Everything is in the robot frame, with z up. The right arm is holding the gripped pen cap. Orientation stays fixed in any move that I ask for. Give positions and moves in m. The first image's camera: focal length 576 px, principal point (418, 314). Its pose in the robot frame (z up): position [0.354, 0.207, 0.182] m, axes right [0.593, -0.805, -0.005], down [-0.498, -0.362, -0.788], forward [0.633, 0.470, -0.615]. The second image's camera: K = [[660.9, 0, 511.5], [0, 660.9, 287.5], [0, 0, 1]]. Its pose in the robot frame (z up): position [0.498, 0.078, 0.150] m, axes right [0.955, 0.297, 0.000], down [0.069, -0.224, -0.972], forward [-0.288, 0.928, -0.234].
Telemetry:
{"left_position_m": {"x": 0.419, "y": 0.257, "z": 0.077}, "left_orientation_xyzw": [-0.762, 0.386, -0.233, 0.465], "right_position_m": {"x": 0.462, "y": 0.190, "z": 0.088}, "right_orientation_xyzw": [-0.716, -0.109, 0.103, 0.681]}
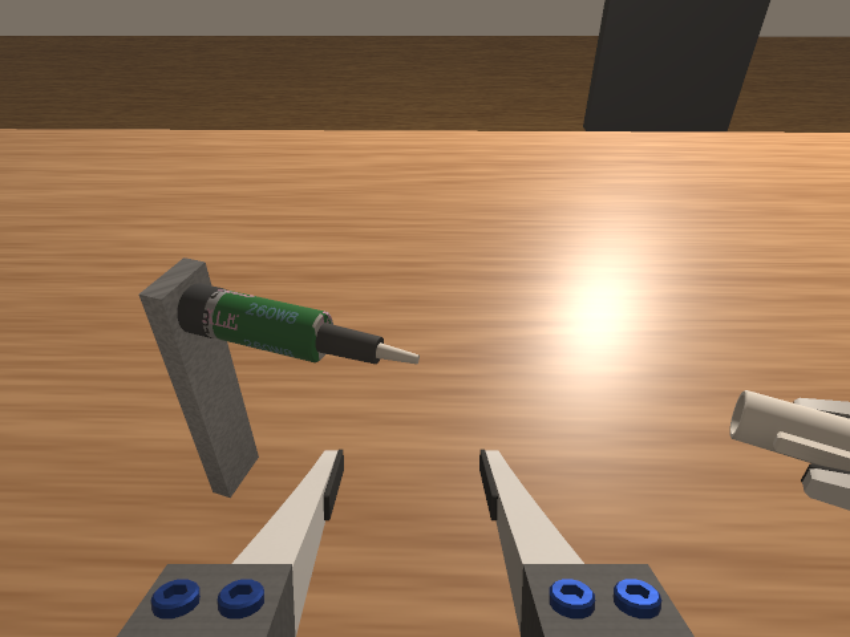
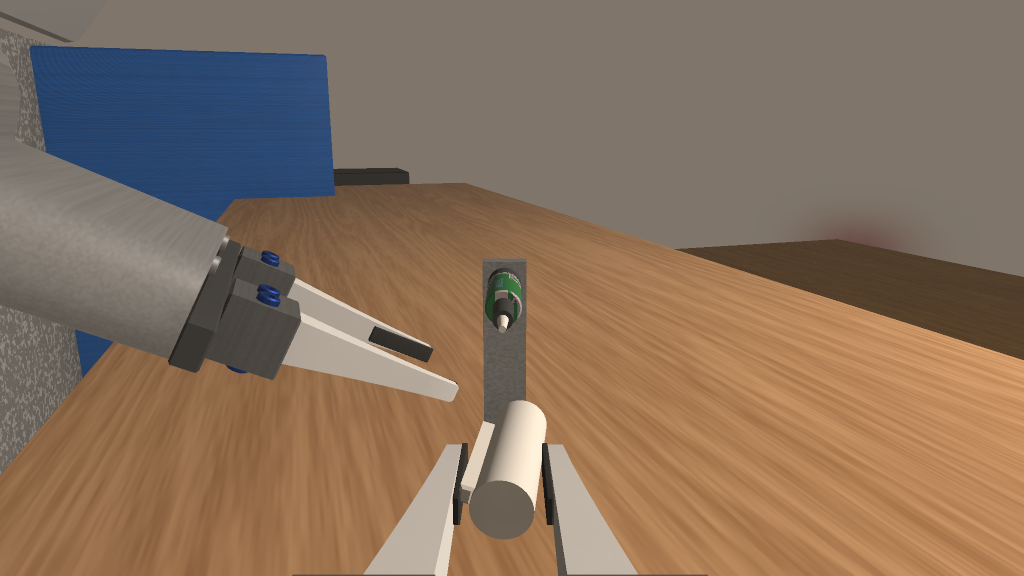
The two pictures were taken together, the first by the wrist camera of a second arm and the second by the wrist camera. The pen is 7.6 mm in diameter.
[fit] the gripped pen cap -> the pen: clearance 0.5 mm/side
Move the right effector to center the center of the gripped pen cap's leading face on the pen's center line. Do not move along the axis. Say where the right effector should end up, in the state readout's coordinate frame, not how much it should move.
{"x": 0.457, "y": 0.189, "z": 0.087}

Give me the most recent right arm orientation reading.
[-0.716, -0.109, 0.103, 0.681]
